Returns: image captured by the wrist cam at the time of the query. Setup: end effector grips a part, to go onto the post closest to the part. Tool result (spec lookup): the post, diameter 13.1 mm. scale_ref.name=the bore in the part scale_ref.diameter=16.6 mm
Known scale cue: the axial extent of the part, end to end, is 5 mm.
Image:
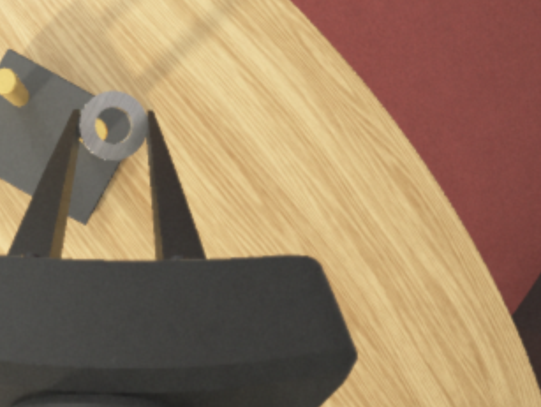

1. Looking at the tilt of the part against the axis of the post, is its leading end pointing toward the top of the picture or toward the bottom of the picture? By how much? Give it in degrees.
Can't tell exactly from this view: somewhere between 18° up and 24° down. A closer look or another angle would help.
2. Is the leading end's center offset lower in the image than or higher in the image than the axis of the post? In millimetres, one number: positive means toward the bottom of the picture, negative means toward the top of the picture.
-1.3
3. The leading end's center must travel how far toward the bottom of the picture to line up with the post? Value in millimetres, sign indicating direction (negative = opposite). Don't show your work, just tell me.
1.3
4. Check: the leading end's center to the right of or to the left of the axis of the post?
right
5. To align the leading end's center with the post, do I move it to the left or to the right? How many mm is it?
left, 6.9 mm
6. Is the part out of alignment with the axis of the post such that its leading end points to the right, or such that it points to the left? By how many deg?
Can't tell exactly from this view: somewhere between 20° left and 23° right. A closer look or another angle would help.
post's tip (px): (94, 131)
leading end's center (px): (112, 126)
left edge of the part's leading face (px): (78, 125)
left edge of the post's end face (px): (83, 131)
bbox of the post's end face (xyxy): [83, 119, 105, 142]
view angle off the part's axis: 11°
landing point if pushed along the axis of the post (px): (108, 128)
